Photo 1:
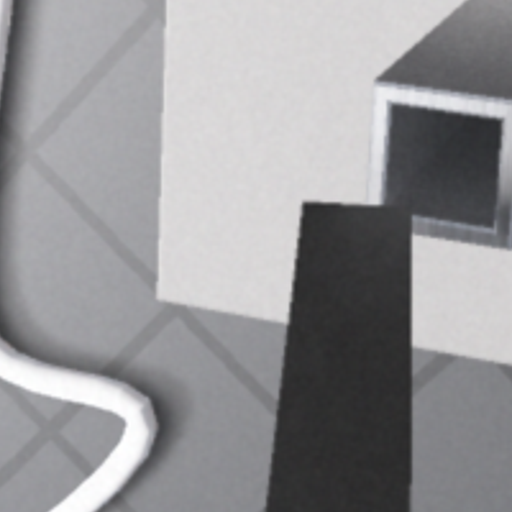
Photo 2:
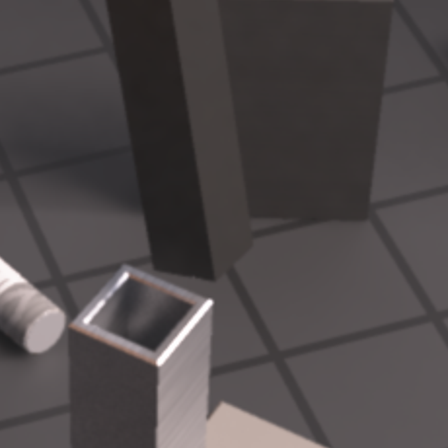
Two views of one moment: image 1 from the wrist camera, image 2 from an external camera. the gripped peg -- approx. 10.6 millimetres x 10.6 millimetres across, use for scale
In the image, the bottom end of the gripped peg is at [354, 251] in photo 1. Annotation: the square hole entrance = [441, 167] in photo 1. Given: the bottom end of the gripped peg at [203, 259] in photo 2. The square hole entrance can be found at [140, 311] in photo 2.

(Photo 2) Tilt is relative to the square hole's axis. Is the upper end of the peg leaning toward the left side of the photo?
Yes
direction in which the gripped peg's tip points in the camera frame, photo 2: [0.17, 0.82, 0.55]
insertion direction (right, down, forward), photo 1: [0.31, -0.29, 0.90]

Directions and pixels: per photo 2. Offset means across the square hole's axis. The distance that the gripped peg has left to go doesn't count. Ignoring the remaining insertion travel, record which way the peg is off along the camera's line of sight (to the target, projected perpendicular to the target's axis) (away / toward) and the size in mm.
Away, 3 mm

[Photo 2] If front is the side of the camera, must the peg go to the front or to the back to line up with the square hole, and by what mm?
To the front, 3 mm.
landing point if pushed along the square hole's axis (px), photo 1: [377, 225]

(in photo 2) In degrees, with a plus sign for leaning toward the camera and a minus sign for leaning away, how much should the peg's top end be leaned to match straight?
+14°
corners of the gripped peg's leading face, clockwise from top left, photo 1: [302, 199], [412, 206], [405, 301], [297, 295]

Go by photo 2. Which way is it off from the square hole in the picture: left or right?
Right

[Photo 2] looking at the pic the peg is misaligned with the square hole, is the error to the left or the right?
to the right
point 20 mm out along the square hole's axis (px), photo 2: [141, 210]
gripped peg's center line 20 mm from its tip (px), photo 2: [183, 134]
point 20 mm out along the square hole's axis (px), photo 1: [384, 232]
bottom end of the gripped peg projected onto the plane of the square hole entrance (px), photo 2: [202, 297]
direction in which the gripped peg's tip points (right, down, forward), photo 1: [0.05, -0.44, 0.90]

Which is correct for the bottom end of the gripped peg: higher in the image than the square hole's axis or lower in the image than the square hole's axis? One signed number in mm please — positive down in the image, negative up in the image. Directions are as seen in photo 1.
7

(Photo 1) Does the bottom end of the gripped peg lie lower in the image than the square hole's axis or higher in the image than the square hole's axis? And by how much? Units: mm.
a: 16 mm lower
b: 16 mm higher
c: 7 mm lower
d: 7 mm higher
c
